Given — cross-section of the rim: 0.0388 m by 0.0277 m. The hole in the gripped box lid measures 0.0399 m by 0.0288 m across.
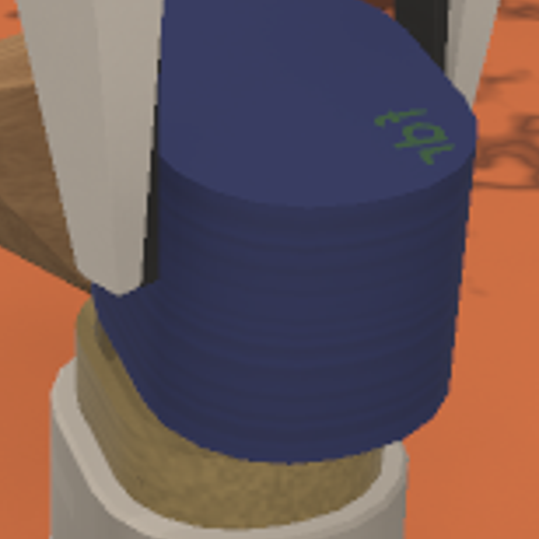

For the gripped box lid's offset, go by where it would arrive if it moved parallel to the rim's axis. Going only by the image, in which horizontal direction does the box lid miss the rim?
Rightward
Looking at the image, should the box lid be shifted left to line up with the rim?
Yes
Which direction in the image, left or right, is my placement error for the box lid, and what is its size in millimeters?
Right, 4.0 mm
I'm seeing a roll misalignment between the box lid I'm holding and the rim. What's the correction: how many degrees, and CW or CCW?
2° CW
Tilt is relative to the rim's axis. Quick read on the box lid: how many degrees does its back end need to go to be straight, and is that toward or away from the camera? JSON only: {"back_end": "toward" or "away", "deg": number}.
{"back_end": "away", "deg": 5}
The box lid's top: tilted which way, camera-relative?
Toward the camera.
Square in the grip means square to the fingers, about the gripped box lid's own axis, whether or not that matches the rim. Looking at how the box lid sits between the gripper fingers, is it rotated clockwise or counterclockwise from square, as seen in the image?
Clockwise
